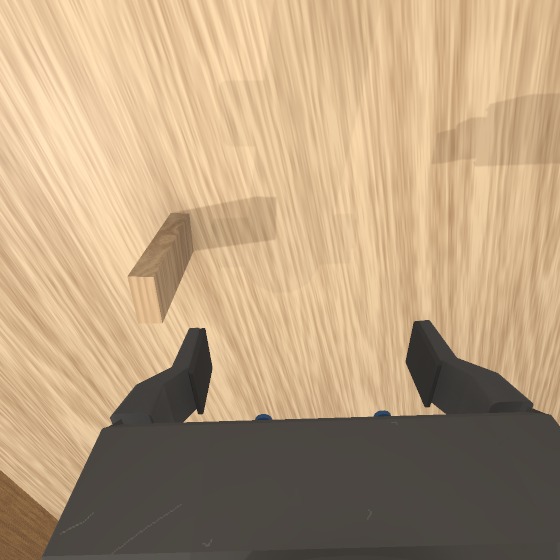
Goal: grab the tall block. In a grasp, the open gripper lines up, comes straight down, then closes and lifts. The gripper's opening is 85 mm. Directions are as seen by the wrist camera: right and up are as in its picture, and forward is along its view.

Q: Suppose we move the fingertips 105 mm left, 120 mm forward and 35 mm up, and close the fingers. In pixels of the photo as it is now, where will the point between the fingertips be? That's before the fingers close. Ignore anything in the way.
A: (159, 269)

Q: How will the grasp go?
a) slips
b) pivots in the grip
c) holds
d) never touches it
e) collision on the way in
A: c
